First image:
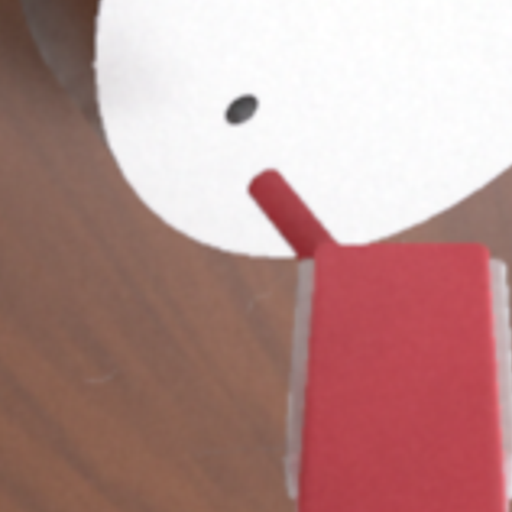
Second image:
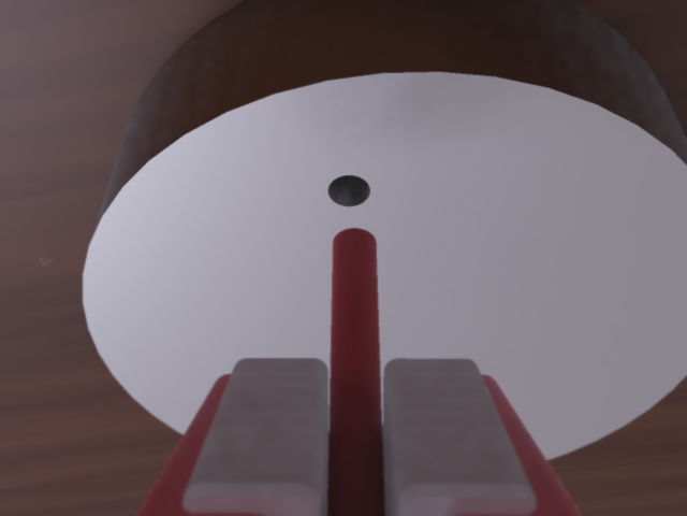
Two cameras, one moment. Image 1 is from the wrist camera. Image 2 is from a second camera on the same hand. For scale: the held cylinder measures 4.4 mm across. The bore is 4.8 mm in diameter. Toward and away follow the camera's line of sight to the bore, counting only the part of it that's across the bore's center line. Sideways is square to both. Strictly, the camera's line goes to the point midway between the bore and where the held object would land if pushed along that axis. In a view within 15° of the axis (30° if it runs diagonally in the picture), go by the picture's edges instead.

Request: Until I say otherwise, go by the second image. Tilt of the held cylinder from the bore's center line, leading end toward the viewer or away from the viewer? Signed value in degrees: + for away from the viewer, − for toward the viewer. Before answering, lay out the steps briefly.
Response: If it were straight, the held cylinder would be seen about 46° from end-on
It's seen about 46° from end-on
Its rear end leans 46 - 46 = 0°
So: 0
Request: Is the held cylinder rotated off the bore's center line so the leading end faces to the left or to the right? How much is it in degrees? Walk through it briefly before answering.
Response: Leading end at [354, 243]
20 mm back along its center line: [355, 419]
If it were straight, that would be at [355, 419]
The difference has a component of 0.0 px to the right
At about 12.23 px/mm, that's 0.0 / 12.23 = 0.0 mm
Its rear end leans asin(0.0 / 20) = 0° that way
So: 0 degrees
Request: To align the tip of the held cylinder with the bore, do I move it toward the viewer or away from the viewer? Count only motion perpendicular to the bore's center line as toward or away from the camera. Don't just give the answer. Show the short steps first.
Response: The second image: leading end at [354, 243], bore at [349, 191]
The first image: leading end at [264, 183], bore at [241, 109]
Let g be the gap along the axis, d the offset away from the second image's camera, and s the offset to the right in the second image
s ≈ 0.5 mm
In the second image it looks 5.2 mm out along the axis: 0.67 g + 0.74 d = 5.2
In the first image it looks -3.2 mm across the axis (right is positive): 0.92 d + 0.39 s = -3.2
Solving: g = 11.8 mm, d = -3.7 mm
So: away
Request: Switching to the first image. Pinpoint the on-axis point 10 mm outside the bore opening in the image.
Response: [286, 162]
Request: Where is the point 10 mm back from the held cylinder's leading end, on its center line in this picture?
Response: [312, 243]
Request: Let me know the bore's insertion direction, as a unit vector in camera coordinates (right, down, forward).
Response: [-0.56, -0.58, 0.60]
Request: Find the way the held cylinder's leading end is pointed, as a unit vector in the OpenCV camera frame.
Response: [-0.56, -0.58, 0.60]
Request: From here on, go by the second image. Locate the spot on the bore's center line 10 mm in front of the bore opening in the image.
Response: [349, 256]
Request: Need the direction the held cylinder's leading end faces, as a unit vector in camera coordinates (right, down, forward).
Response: [0.01, -0.73, 0.69]
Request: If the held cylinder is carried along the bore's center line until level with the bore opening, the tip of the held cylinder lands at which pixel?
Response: [354, 166]
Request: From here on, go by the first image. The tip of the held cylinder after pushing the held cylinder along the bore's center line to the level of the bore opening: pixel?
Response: [212, 119]
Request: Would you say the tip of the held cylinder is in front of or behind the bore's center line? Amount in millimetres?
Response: in front, 1.9 mm
